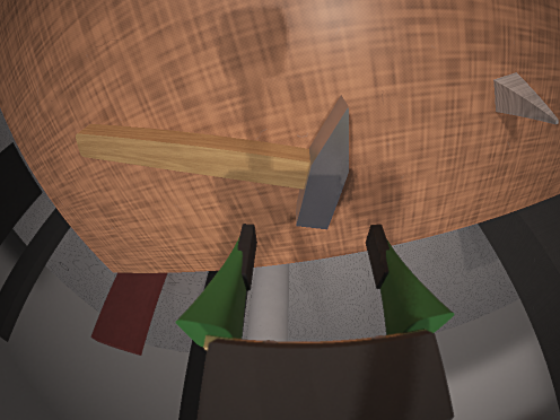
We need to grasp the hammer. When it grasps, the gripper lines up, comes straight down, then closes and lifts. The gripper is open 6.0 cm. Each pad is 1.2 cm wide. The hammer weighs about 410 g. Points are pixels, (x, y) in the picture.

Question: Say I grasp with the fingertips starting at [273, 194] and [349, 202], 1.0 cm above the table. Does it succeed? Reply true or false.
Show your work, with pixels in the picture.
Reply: Way in: clear.
The fingers overlap it by 1.5 cm from their tips.
Width at the pads: 2.4 cm
Once gripped, the pads press on it head-on.
Weight: about 410 g
Center of mass: [305, 174], 2.6 cm horizontally from the middle of where it's gripped
The pads can hold that.
Answer: true
